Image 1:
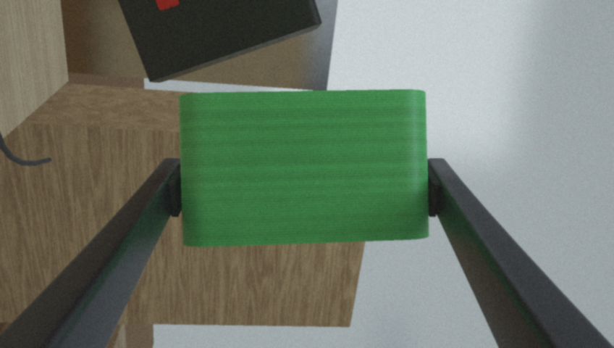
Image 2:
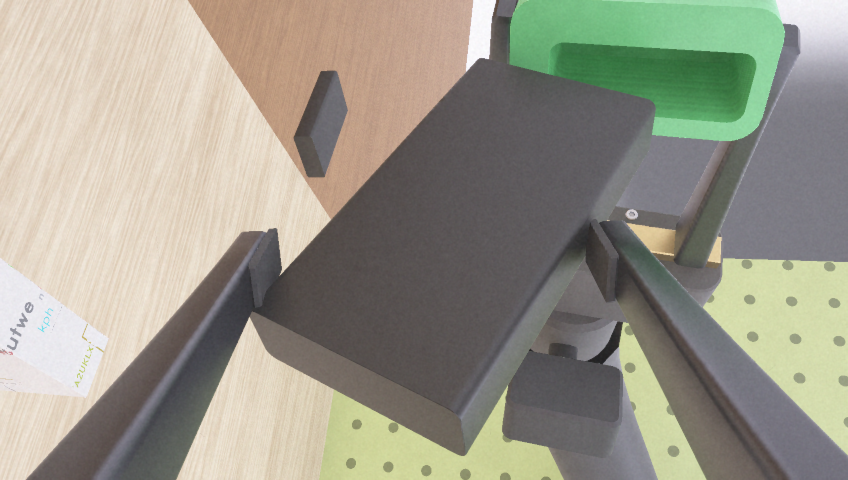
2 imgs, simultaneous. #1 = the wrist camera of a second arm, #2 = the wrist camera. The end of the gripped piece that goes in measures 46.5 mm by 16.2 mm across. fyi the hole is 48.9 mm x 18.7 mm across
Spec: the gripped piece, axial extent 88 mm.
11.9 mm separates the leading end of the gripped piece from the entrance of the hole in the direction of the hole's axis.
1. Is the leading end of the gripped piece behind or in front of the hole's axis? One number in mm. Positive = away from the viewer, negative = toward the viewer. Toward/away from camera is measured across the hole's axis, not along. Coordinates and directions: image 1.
-2
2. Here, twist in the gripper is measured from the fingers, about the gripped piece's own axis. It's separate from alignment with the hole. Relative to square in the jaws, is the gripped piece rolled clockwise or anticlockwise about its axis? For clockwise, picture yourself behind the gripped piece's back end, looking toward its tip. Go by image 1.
anticlockwise
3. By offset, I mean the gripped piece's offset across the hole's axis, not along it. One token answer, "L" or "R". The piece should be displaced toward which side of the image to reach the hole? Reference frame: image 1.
R
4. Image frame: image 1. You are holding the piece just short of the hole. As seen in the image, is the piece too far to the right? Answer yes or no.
No
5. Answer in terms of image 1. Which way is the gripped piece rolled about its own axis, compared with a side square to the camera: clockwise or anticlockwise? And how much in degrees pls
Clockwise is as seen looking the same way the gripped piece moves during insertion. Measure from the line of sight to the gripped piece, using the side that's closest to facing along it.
clockwise, 1°
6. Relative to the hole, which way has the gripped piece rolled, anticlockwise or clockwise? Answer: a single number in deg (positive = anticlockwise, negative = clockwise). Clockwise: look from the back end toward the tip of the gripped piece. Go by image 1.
0
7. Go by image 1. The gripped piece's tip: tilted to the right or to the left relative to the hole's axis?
right
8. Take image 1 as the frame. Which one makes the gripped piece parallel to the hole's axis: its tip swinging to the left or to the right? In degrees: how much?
left, 18°
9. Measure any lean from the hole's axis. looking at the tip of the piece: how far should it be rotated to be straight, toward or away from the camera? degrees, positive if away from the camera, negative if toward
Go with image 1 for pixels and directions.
-9°
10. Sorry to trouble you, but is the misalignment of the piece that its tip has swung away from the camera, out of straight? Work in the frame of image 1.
Yes
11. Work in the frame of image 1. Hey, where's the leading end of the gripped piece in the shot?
(237, 54)
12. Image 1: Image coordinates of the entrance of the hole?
(312, 98)
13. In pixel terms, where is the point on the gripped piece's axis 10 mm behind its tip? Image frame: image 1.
(224, 17)
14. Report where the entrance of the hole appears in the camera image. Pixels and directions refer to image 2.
(645, 82)
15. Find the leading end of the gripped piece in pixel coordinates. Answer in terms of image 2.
(560, 104)
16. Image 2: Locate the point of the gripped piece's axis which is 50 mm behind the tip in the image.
(457, 240)
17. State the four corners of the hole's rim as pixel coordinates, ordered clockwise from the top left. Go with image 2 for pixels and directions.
(549, 41), (760, 54), (741, 124), (545, 108)
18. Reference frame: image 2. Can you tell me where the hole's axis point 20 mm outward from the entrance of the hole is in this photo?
(643, 123)
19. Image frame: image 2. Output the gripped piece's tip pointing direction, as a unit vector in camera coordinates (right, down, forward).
[0.53, -0.67, 0.53]
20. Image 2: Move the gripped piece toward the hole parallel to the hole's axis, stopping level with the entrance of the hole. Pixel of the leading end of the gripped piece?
(565, 82)
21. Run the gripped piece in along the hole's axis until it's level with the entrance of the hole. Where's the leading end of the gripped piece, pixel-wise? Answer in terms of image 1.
(238, 99)
